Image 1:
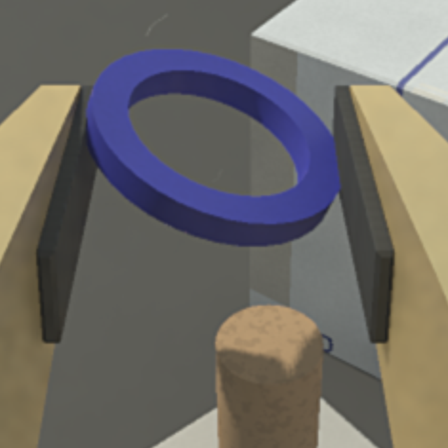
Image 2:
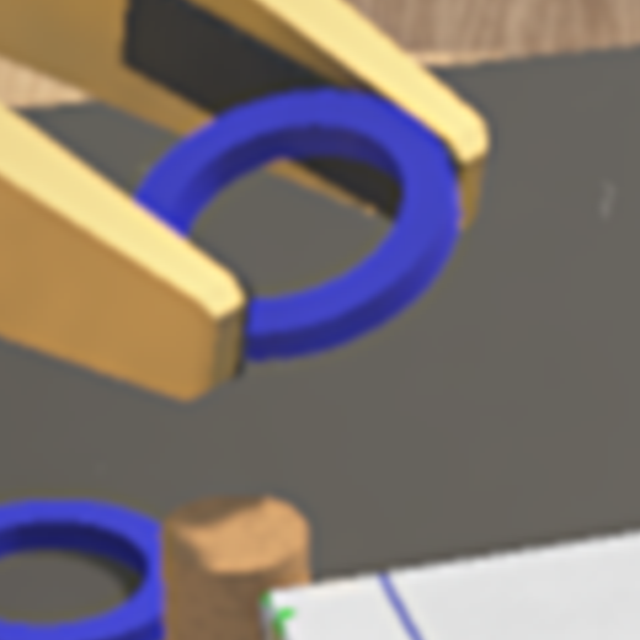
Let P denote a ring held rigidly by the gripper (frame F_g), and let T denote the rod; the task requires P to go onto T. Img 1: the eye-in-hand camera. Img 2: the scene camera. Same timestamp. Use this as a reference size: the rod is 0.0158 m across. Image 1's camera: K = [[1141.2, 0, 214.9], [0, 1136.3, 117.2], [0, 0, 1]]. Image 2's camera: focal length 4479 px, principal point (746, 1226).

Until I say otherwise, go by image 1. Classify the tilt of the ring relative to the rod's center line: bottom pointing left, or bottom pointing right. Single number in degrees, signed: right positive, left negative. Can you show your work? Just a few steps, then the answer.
Bottom at (209, 154)
10 mm back along its center line: (235, 96)
If it were straight, that would be at (208, 91)
The difference has a component of 26.9 px right
At about 7.82 px/mm, that's 26.9 / 7.82 = 3.4 mm
Its tail end leans asin(3.4 / 10) = 20° that way, so its bottom points left
Final answer: -20
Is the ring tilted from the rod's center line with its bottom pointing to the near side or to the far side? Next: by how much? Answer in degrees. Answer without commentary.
1° to the far side
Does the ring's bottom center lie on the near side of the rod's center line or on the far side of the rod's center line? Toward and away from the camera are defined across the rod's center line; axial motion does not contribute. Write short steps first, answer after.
Image 1: bottom at (209, 154), rod at (269, 343)
Image 2: bottom at (297, 240), rod at (232, 532)
Let g be the gap along the axis, d the offset away from image 1's camera, and s the offset to the right in image 1
s ≈ -8.3 mm
In image 1 it looks 24.6 mm out along the axis: 0.69 g + 0.73 d + 0.03 s = 24.6
In image 2 it looks 29.6 mm out along the axis: 0.86 g - 0.34 d - 0.38 s = 29.6
Solving: g = 32.2 mm, d = 3.6 mm
Final answer: Far side
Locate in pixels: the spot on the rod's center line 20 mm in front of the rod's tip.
(271, 241)
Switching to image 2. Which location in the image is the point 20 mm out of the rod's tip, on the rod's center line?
(223, 366)
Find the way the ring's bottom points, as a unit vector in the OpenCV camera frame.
[0.18, 0.55, 0.82]
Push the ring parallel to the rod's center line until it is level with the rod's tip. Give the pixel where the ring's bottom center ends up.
(307, 511)
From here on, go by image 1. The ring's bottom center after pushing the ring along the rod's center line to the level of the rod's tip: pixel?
(213, 325)
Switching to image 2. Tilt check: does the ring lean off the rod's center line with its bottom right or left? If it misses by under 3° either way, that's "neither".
Right
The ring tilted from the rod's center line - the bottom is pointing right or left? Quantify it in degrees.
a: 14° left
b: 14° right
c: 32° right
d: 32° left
b
